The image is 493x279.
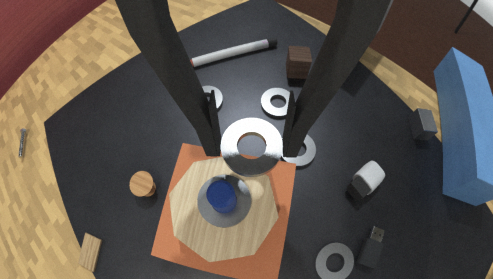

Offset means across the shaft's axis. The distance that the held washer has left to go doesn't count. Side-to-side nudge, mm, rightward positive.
-21.1 mm
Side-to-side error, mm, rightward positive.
21.1 mm
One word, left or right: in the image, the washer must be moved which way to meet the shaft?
left
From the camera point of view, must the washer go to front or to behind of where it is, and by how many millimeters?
To front, 22.0 mm
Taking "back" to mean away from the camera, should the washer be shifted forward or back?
forward
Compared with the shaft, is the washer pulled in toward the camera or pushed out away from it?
Pushed out
